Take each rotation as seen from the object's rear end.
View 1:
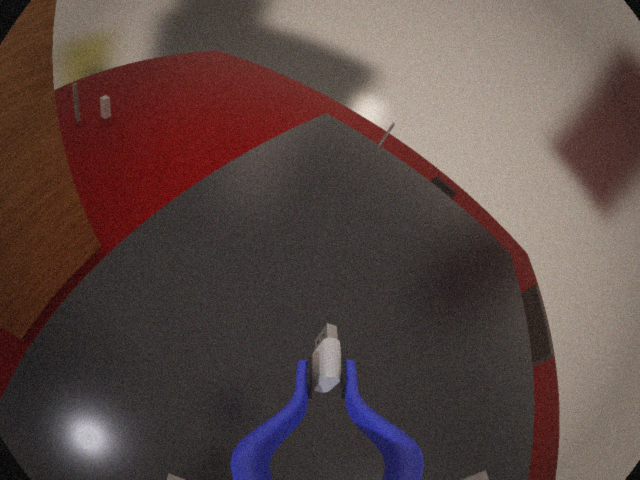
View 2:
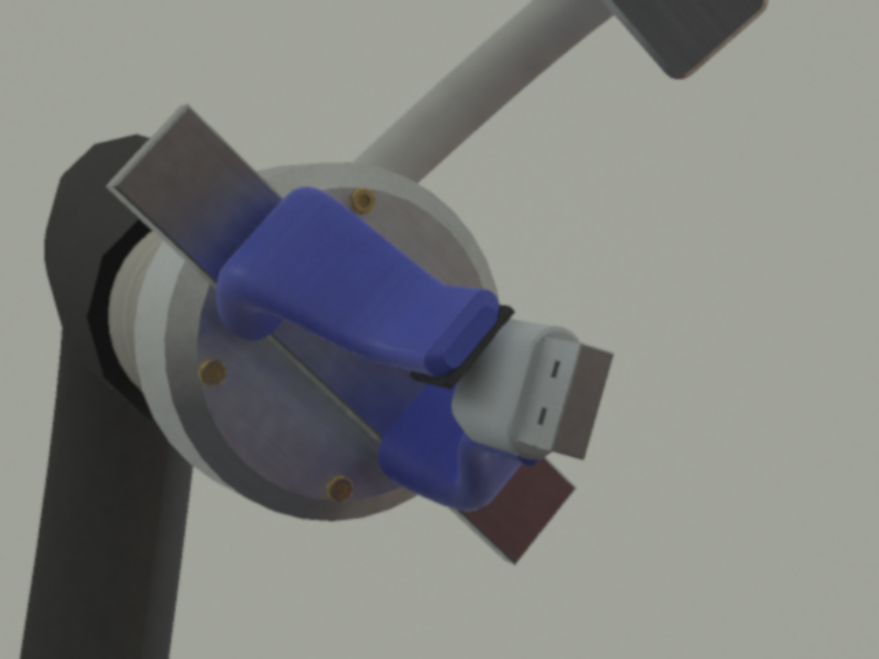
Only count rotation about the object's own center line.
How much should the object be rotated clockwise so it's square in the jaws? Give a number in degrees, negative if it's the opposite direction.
-26
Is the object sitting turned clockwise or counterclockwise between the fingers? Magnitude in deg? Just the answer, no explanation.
Clockwise, 26 degrees
